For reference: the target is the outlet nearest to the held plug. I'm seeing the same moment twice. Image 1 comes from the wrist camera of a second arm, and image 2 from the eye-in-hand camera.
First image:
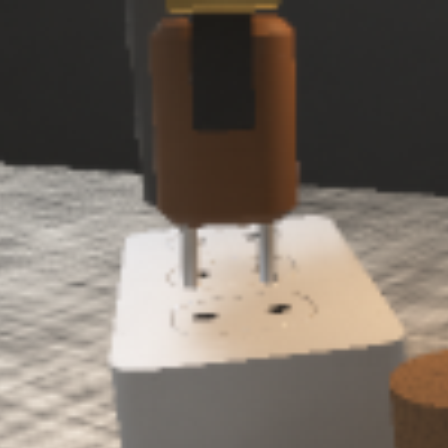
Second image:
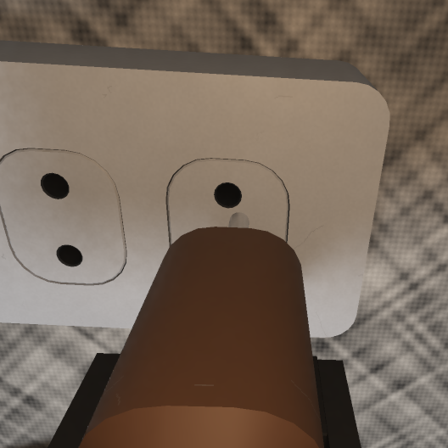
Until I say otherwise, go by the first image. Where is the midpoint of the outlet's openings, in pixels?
(241, 312)

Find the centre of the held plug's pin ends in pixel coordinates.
(229, 285)

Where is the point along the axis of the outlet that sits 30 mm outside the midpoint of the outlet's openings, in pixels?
(231, 197)

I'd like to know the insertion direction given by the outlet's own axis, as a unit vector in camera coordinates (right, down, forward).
[0.08, 0.97, 0.22]

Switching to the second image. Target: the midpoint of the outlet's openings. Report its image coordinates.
(228, 231)

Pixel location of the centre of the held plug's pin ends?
(238, 257)

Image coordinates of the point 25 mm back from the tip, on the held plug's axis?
(230, 320)

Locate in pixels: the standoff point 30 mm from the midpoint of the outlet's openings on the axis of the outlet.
(211, 303)

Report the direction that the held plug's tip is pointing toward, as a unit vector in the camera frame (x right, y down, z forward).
[-0.02, -0.46, 0.89]

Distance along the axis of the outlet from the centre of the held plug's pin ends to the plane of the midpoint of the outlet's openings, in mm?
8 mm

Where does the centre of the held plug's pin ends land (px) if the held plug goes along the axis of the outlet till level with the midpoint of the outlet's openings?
(241, 240)

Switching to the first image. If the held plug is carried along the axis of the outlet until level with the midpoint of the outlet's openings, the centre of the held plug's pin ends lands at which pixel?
(233, 317)

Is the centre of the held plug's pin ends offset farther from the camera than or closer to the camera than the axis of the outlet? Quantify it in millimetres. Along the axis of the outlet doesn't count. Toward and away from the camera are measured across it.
4 mm closer

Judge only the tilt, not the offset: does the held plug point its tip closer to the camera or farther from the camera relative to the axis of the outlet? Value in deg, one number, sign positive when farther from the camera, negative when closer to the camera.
1

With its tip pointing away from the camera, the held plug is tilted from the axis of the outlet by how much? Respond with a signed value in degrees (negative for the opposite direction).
1

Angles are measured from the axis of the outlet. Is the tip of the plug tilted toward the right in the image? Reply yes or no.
no

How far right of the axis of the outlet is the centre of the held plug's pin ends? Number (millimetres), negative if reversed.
-2

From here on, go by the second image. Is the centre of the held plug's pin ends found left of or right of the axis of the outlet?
Right

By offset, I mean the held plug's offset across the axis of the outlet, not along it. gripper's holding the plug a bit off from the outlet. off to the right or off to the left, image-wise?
to the right
